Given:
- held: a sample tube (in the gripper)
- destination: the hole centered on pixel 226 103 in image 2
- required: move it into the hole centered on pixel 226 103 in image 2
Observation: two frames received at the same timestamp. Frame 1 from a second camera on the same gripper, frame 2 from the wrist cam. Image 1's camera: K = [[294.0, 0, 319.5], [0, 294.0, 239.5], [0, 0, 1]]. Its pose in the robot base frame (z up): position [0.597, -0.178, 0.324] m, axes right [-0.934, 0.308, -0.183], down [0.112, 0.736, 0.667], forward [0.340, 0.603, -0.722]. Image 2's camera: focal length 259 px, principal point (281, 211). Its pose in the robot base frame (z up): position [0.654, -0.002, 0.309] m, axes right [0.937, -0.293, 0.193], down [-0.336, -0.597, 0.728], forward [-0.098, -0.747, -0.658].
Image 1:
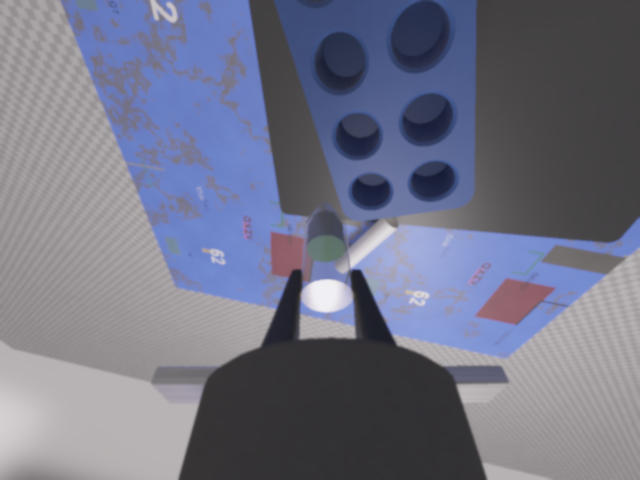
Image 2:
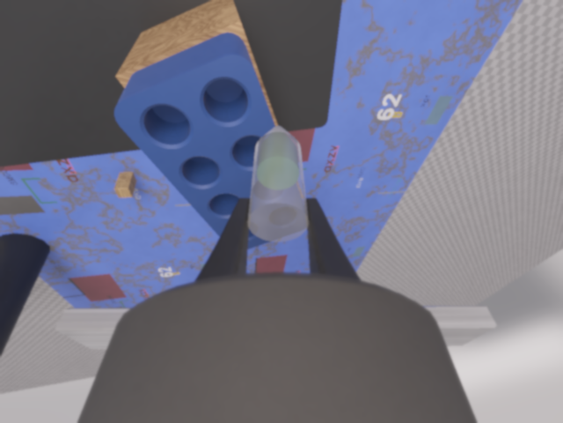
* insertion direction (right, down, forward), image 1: [0.18, -0.67, 0.72]
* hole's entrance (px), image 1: (370, 192)
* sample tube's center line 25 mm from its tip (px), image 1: (325, 232)
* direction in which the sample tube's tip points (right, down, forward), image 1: [0.00, -0.68, 0.73]
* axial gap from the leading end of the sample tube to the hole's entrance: 0.027 m
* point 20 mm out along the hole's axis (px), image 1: (368, 209)
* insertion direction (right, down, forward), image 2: [-0.19, -0.73, 0.66]
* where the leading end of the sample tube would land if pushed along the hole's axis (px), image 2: (270, 107)

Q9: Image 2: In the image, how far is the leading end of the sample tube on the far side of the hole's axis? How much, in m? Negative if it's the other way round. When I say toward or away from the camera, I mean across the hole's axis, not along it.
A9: +0.009

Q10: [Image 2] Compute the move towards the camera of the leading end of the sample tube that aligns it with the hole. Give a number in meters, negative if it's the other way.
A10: +0.009

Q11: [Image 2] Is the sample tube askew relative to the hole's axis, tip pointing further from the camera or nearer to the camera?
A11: further

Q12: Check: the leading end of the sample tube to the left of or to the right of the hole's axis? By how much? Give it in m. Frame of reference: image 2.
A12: right, 0.026 m

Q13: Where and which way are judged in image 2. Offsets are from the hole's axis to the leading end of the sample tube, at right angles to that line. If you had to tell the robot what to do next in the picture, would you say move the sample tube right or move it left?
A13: I'd say move it left.
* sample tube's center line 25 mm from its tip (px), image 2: (278, 156)
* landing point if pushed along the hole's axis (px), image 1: (331, 182)
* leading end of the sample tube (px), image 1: (325, 205)
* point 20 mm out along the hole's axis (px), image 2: (228, 119)
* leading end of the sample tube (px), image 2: (278, 130)

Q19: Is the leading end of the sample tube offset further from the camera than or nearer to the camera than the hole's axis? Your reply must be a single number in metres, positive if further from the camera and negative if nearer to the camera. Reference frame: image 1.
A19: -0.002

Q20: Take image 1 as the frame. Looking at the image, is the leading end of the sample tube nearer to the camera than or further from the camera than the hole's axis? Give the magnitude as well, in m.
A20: nearer, 0.002 m

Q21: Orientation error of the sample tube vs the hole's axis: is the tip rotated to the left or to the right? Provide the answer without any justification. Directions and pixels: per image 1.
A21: left

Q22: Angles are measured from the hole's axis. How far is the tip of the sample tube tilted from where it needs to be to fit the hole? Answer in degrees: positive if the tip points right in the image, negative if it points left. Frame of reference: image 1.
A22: -11°
